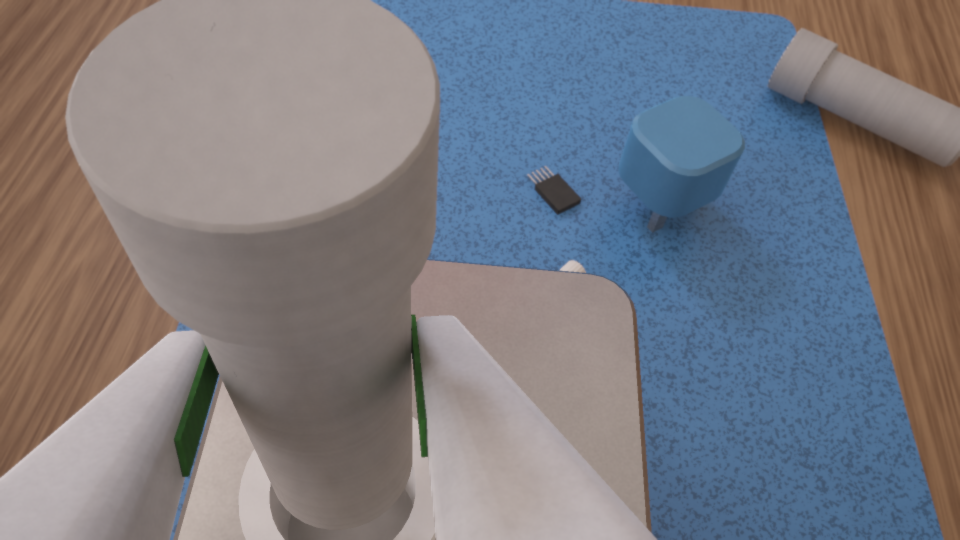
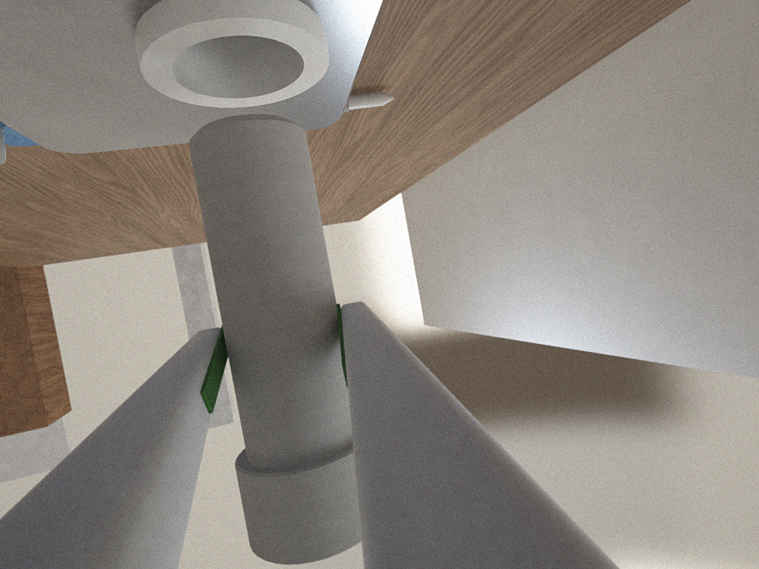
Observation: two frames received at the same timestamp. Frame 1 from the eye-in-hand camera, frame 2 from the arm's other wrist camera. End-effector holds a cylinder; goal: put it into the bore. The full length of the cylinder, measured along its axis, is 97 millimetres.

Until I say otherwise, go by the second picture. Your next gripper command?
It's lined up and straight, so slide it straight in.
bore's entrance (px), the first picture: (343, 487)
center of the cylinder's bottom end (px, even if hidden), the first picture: (342, 461)
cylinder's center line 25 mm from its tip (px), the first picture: (330, 409)
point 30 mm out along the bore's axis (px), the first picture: (330, 432)
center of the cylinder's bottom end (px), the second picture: (247, 133)
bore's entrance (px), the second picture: (240, 71)
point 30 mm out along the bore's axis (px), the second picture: (263, 193)
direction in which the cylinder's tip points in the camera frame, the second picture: [-0.18, -0.98, -0.02]
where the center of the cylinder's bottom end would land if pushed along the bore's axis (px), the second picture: (236, 71)
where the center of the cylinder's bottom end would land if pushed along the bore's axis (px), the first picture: (348, 487)

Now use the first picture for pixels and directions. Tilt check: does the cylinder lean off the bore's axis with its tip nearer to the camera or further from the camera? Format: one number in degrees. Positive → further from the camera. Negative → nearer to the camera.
0
